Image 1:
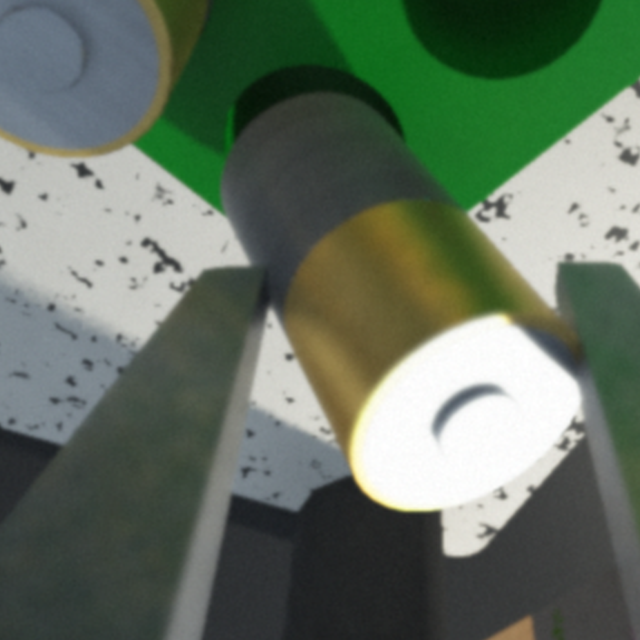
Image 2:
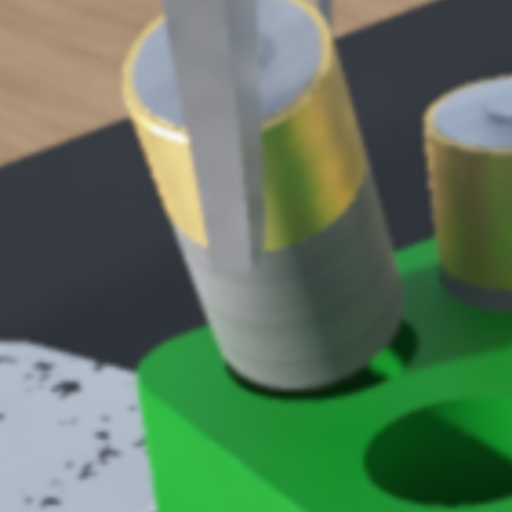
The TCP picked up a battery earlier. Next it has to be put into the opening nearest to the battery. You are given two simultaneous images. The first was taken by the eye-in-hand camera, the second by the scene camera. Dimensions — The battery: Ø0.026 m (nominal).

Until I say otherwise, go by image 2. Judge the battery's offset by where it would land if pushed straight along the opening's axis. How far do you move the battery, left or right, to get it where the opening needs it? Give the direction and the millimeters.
1 mm right
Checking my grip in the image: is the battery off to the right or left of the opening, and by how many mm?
Left, 1 mm
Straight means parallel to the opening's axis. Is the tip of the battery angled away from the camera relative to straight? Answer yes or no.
yes
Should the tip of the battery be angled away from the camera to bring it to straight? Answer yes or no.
no
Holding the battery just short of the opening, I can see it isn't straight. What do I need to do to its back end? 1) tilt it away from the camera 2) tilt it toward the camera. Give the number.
1
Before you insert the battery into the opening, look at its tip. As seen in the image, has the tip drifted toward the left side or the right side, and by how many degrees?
The right side, 7 degrees
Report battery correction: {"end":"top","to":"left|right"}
{"end":"top","to":"right"}
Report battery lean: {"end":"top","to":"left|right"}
{"end":"top","to":"left"}
